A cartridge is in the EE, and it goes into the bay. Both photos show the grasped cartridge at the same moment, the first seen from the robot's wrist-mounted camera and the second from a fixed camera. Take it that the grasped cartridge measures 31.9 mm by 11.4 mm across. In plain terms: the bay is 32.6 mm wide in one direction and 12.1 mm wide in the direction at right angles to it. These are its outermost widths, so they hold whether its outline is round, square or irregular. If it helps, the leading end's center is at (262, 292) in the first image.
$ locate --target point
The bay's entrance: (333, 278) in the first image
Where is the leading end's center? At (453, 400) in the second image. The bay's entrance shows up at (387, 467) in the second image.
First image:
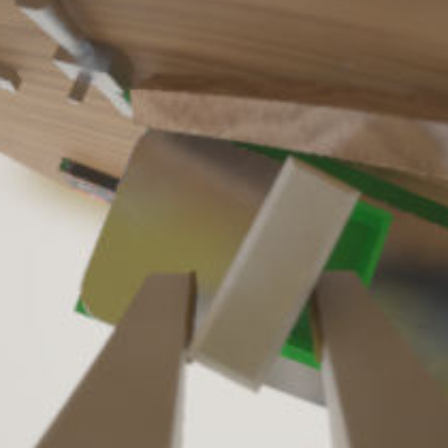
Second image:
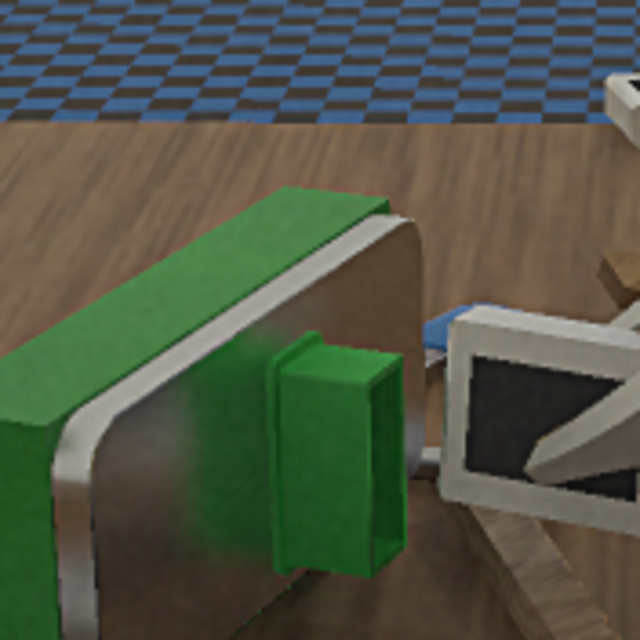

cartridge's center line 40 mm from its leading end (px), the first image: (274, 272)
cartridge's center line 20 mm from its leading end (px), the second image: (562, 419)
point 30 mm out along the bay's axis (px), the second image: (551, 492)
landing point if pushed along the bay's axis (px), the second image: (418, 395)
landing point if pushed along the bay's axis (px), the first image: (261, 292)

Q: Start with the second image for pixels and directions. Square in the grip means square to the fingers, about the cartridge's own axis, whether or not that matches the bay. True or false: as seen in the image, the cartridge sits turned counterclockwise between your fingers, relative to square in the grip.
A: False

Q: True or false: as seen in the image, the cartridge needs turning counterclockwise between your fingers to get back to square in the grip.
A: True

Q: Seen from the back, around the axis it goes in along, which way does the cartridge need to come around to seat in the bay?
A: Counterclockwise

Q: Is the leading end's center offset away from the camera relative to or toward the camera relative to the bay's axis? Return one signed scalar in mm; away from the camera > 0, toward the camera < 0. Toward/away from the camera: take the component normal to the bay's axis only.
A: 8.7

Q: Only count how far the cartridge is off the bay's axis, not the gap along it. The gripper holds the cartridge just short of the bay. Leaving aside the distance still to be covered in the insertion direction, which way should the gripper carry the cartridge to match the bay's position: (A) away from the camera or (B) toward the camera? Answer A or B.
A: B
